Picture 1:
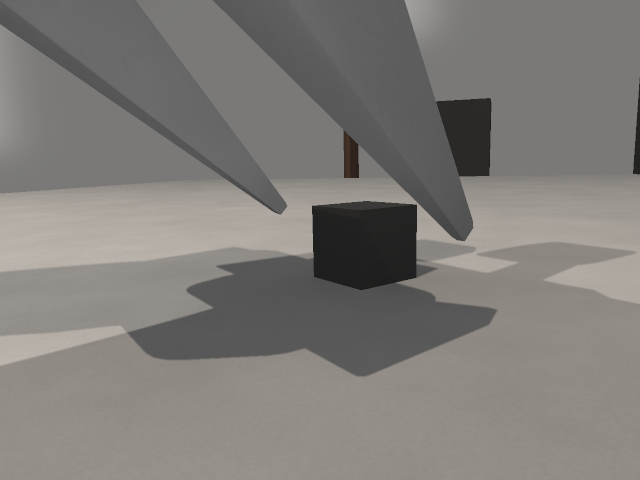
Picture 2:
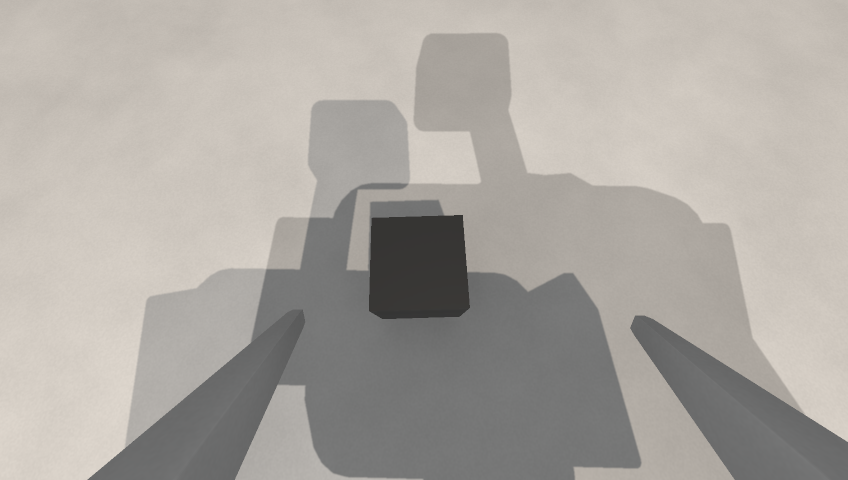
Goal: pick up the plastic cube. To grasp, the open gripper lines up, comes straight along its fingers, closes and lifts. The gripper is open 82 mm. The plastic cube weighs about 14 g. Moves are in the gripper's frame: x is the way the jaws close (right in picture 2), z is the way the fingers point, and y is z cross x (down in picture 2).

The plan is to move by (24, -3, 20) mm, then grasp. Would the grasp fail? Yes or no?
Yes
